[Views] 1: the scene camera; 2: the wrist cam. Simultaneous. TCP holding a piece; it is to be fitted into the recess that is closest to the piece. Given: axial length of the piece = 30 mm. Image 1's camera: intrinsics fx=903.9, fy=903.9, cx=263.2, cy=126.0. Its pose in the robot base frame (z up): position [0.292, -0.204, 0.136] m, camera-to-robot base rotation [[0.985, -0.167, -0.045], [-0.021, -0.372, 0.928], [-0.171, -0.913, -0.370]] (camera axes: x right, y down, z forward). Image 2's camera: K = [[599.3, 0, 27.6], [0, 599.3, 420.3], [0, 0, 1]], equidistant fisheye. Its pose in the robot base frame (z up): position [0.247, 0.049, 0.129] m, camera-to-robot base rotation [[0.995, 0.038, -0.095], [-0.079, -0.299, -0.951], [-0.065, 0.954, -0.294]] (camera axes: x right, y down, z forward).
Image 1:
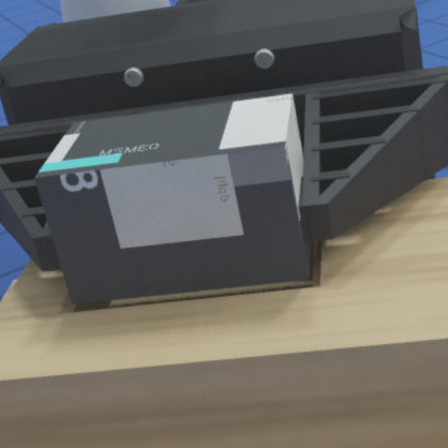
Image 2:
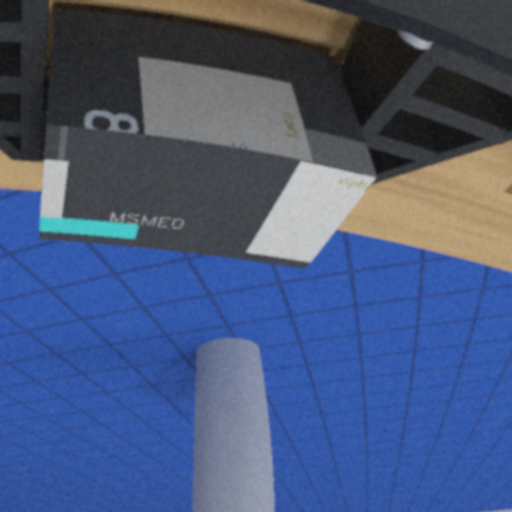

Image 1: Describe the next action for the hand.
It's lined up and straight, so guide it straight in.
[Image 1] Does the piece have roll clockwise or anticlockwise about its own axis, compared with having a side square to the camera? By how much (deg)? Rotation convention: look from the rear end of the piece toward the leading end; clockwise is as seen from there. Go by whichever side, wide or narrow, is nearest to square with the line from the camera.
15 degrees clockwise
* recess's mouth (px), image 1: (198, 258)
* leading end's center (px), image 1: (198, 256)
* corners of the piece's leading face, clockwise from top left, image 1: (104, 237), (312, 213), (308, 279), (71, 304)
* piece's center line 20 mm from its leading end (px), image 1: (179, 176)
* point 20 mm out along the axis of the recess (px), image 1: (179, 178)
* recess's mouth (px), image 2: (183, 84)
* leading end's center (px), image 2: (184, 84)
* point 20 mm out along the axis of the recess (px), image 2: (193, 158)
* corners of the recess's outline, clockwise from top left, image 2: (51, 7), (335, 55), (282, 154), (44, 123)
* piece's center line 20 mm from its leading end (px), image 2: (194, 158)
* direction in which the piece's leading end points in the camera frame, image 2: [0.06, -0.95, 0.29]
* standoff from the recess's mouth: 0.2 mm
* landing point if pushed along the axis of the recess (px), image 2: (184, 83)
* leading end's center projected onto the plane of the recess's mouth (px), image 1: (198, 257)
